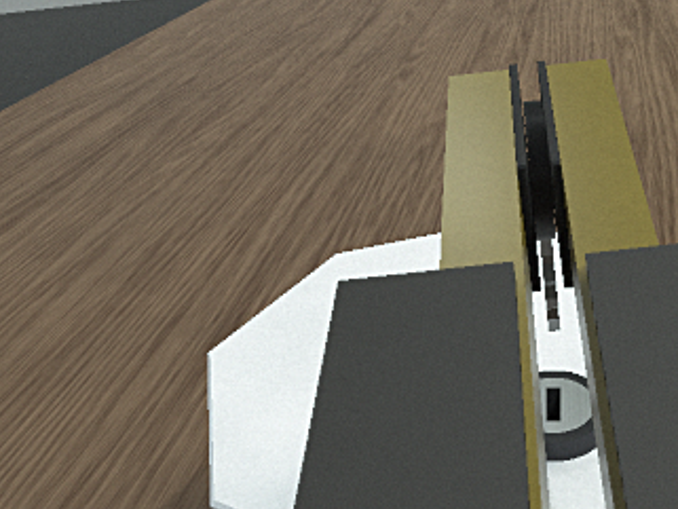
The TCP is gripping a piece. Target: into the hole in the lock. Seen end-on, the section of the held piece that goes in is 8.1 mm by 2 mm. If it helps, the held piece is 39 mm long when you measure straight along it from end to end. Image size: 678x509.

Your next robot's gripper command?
Tilt the piece's back end 2.8 degrees right and 3.4 degrees away from the camera, pivoting on its tip. Turn it 4.5 degrees clockwise, as seen from its back end. Move the piece 0.6 mm left and 0.5 mm towards the camera. Then guide it straight in.

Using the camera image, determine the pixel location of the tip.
x=554, y=326

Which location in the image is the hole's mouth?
x=553, y=404

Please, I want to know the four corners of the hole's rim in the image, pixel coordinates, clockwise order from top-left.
x=546, y=387, x=560, y=387, x=560, y=421, x=545, y=421

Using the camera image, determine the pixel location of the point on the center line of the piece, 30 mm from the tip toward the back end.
x=538, y=162

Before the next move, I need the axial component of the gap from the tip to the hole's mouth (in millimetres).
13.9 mm

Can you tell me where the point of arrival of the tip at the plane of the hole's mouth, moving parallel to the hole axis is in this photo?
x=557, y=402

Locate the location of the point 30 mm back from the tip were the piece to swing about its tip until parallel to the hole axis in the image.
x=547, y=157

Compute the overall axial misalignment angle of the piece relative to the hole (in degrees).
4.4 degrees
